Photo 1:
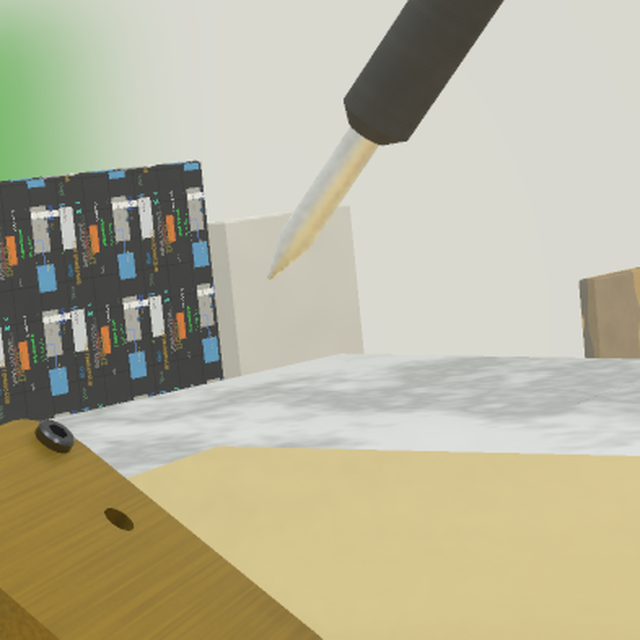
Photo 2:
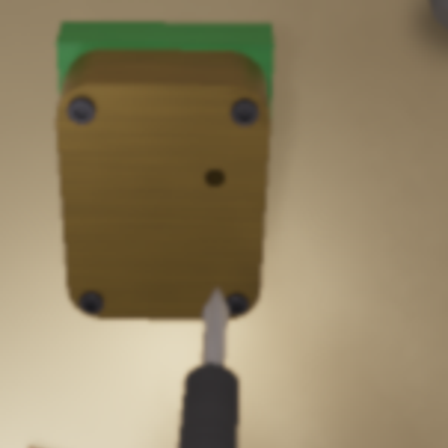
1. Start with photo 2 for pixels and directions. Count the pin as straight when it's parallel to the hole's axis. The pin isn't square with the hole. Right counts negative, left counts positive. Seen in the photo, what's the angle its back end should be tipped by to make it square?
-3°
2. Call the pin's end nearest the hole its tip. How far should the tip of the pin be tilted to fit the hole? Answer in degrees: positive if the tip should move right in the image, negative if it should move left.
-3°
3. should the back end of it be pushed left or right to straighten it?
right
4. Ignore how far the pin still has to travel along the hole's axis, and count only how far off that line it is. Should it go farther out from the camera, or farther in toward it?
Farther out from the camera, 1 mm.
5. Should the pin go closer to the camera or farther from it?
Farther
